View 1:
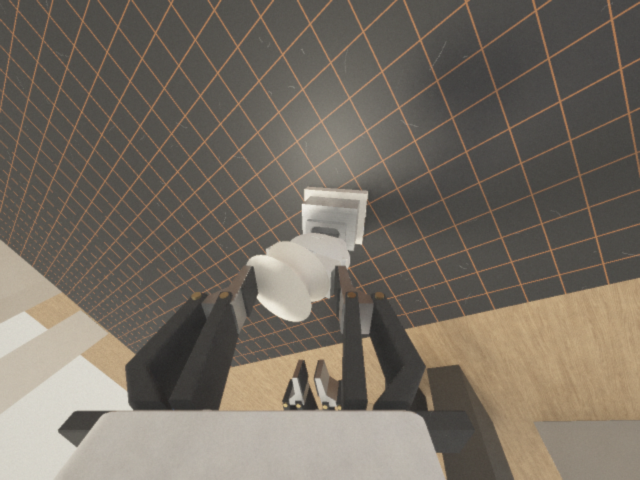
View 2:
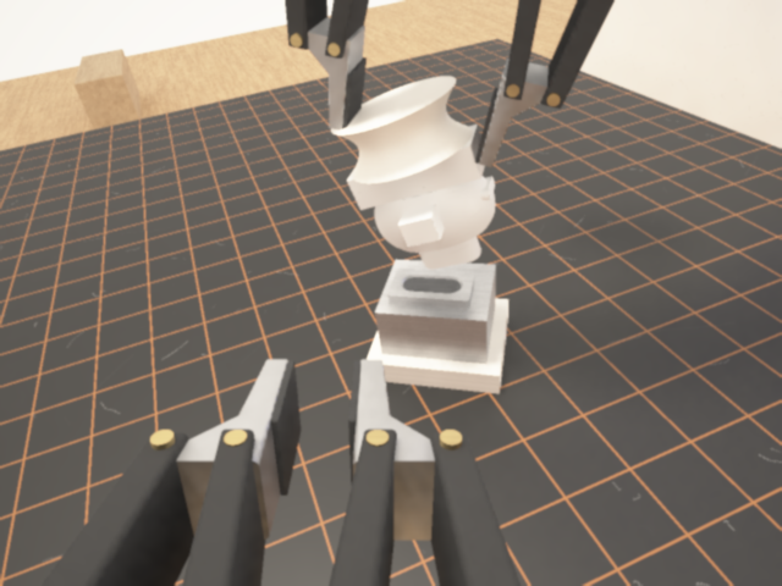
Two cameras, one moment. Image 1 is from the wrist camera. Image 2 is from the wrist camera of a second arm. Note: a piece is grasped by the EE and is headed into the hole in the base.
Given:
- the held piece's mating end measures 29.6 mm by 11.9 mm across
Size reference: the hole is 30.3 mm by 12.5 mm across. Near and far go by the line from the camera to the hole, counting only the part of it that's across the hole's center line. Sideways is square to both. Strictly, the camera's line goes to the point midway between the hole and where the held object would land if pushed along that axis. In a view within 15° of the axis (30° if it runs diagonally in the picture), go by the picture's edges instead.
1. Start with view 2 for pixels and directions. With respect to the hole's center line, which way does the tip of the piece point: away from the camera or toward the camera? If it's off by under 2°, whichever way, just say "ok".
Toward

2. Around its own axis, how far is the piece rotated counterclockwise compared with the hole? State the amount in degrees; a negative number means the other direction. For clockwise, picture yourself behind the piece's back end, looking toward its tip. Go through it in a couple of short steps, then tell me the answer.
Across its tip, its midline runs from [426, 264] to [480, 253]
Matched to the hole, that would run from [426, 264] to [480, 253]
So it's rolled about 0°
Answer: 0

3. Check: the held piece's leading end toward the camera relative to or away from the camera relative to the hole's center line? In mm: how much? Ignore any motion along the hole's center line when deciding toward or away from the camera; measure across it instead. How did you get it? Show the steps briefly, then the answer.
View 2: tip at [452, 259], hole at [431, 283]
View 1: tip at [332, 242], hole at [324, 233]
Let g be the gap along the axis, d the offset away from view 2's camera, and s the offset to the right in view 2
s ≈ 11.5 mm
In view 2 it looks 11.1 mm out along the axis: 0.8 g + 0.61 d - 0.02 s = 11.1
In view 1 it looks 3.3 mm out along the axis: 0.48 g - 0.7 d - 0.52 s = 3.3
Solving: g = 15.9 mm, d = -2.3 mm
Answer: Toward, 2.3 mm
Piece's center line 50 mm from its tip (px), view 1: [302, 267]
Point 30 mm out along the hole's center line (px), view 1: [317, 247]
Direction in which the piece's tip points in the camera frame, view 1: [0.52, -0.38, 0.76]
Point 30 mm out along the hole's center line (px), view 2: [427, 234]
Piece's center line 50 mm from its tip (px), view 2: [417, 168]
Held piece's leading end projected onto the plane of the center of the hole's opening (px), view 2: [454, 284]
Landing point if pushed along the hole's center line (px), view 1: [336, 234]

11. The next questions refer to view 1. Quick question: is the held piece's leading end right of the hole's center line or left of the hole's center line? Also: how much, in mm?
Right, 10.8 mm

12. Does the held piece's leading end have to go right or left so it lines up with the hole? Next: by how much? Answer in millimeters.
Left, 10.8 mm
